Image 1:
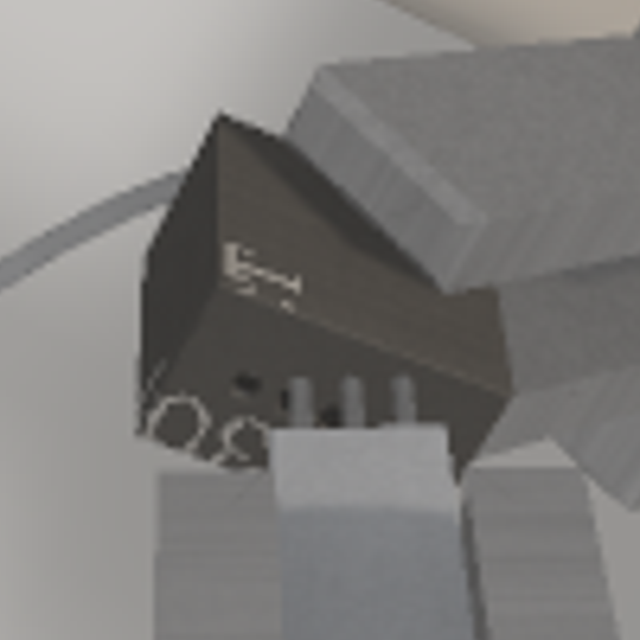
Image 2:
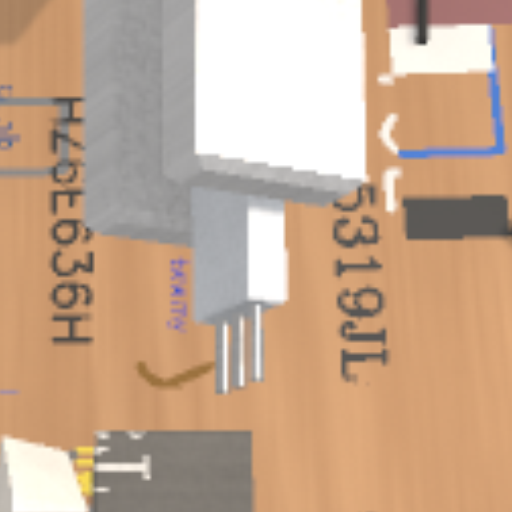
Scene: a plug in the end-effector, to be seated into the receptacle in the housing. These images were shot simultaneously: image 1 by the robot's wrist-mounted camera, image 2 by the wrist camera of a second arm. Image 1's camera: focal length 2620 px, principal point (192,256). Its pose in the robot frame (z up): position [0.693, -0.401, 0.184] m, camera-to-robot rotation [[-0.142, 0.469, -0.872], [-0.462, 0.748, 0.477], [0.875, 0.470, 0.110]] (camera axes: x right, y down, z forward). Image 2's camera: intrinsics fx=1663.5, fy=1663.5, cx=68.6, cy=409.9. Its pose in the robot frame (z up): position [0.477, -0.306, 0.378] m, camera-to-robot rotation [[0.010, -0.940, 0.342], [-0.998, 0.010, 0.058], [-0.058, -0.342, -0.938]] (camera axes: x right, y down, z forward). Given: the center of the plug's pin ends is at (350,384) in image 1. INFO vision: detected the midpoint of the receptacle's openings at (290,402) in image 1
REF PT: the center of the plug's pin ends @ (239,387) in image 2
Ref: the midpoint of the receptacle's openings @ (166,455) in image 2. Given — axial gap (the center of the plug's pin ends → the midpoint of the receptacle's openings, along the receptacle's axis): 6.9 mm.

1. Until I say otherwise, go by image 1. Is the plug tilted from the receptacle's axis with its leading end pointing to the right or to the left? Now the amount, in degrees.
0 degrees

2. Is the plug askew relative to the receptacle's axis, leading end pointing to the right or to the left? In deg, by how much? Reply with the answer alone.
0 degrees

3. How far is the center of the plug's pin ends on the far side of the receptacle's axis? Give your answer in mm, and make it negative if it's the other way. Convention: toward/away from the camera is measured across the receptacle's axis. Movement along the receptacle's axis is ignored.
-6.3

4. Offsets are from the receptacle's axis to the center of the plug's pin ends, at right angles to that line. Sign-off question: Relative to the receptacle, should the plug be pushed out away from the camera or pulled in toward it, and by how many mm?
Out away from the camera, 6.3 mm

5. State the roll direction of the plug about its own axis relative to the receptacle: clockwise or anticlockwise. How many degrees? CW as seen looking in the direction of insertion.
25 degrees anticlockwise

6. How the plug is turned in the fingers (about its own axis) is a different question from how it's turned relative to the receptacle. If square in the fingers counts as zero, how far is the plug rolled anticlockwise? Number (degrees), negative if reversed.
0

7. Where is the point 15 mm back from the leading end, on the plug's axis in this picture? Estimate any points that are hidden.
(362,518)

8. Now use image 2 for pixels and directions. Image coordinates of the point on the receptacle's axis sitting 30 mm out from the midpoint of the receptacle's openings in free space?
(163,177)

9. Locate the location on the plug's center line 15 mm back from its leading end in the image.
(237,247)

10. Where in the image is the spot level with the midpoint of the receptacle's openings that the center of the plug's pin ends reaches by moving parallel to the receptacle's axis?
(240,454)

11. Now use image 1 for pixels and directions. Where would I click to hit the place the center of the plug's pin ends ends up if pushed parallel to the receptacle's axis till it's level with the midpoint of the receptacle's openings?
(346,327)
